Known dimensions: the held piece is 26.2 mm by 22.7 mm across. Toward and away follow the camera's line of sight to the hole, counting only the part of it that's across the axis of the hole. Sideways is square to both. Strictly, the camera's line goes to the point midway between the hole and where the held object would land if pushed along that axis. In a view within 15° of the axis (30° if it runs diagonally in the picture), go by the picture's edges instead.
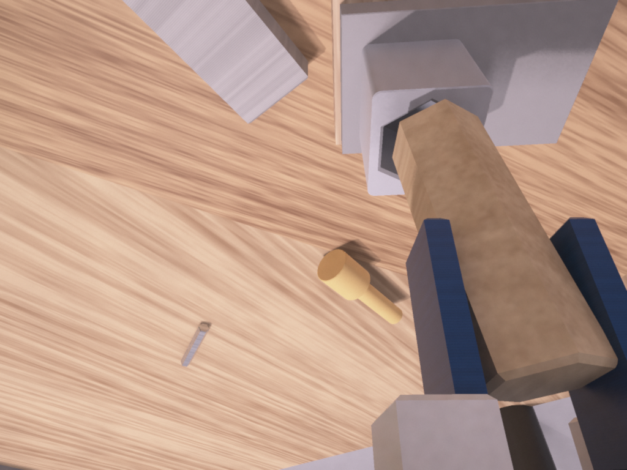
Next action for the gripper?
Tilt the held piece's back end 2° left and 9° to the near side, pivoting on its tip. Roll it 3° counterclockwise, as seen from its back end. Shift the held piece 3.3 mm left and 5.6 mm to the far side. Then slide it straight in.

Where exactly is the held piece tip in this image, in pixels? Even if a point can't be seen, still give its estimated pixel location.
[432, 135]

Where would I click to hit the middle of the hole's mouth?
[424, 147]

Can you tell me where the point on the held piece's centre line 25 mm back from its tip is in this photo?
[460, 196]

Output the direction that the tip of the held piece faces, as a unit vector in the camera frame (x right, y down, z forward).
[-0.11, -0.79, 0.60]

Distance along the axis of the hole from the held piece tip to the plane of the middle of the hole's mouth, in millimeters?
3.5 mm

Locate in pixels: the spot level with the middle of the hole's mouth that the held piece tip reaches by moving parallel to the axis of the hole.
[429, 128]
